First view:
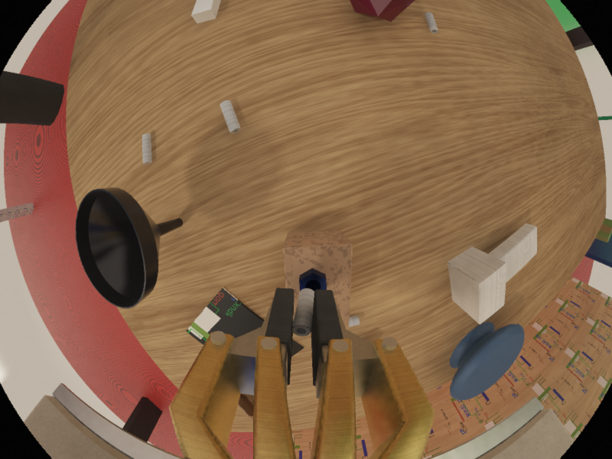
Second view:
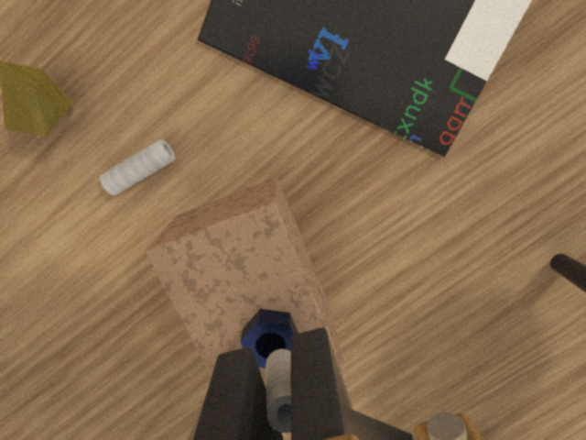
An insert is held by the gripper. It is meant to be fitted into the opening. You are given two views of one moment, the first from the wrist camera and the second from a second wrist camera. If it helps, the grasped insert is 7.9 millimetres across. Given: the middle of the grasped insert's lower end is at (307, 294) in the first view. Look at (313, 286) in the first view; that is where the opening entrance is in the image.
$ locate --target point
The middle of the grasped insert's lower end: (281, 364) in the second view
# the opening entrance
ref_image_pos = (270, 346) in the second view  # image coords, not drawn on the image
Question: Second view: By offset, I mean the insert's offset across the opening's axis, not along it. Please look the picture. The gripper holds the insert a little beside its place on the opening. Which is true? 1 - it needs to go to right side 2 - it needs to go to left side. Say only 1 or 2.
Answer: 2
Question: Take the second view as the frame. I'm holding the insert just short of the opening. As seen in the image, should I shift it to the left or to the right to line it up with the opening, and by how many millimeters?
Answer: To the left, 3.1 mm
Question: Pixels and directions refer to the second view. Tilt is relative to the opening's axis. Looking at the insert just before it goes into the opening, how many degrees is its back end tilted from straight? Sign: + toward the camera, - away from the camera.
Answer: +14°
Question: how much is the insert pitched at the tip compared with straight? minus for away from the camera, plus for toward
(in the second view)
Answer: -14°
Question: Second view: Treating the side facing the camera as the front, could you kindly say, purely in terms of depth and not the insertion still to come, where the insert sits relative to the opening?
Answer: In front of it
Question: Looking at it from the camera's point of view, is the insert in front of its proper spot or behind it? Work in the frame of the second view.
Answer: front
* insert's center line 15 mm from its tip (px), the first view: (303, 316)
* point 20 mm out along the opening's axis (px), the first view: (314, 307)
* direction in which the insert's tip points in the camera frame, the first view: [0.11, -0.41, 0.90]
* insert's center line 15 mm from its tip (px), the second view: (284, 393)
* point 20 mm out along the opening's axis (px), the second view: (267, 398)
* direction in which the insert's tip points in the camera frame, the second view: [-0.07, -0.06, 1.00]
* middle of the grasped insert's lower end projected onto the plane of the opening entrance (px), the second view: (282, 344)
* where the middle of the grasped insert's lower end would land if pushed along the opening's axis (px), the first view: (307, 286)
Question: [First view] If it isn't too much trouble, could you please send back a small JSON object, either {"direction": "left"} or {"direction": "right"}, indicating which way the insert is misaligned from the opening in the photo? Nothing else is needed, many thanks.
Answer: {"direction": "left"}
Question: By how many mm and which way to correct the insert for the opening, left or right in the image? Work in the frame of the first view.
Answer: 3.1 mm right
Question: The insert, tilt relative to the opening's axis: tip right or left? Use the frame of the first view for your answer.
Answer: right
